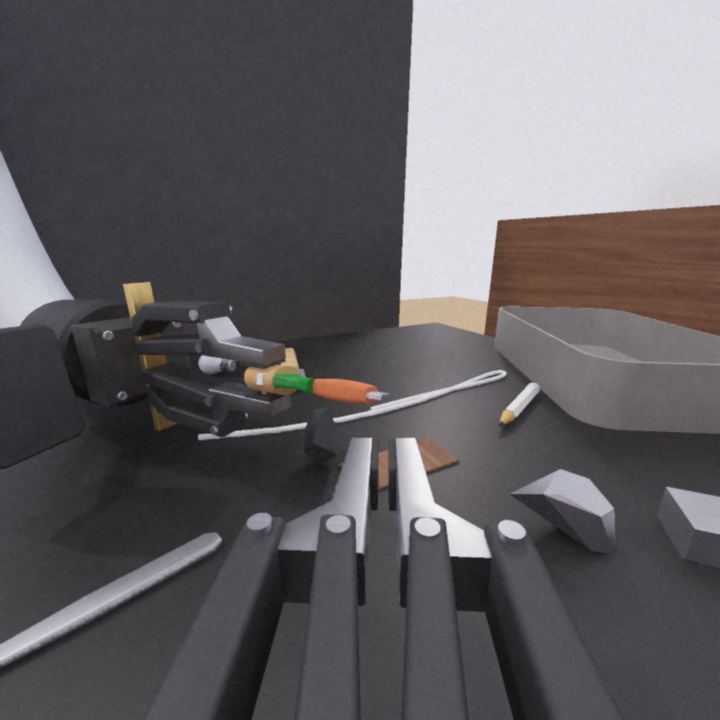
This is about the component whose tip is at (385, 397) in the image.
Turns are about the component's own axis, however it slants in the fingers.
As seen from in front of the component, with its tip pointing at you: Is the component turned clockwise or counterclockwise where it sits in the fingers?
Clockwise

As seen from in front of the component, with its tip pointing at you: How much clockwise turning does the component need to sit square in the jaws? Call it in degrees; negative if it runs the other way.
-17
